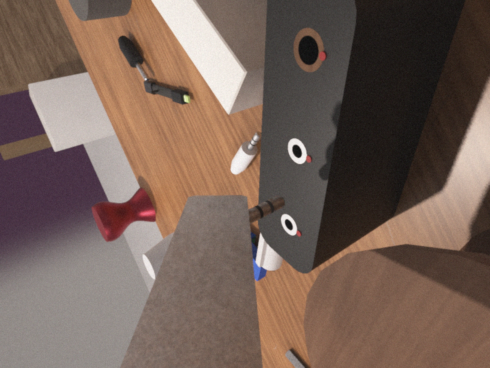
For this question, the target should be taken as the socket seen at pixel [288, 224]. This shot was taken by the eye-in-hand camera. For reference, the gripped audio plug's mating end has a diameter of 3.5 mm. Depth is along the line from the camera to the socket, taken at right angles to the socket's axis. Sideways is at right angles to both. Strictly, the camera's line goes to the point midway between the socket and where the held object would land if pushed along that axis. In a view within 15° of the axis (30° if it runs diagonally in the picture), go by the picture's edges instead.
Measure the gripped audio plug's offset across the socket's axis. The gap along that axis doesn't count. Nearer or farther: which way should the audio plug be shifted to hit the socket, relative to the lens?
Farther
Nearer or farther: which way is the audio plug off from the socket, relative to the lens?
Nearer
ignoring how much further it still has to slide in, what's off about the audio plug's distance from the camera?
it's too close
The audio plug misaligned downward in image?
No
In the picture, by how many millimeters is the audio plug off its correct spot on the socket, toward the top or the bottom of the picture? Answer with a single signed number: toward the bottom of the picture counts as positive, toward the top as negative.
-7.2 mm
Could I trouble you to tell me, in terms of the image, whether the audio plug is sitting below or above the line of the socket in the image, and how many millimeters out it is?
Above, 7.2 mm
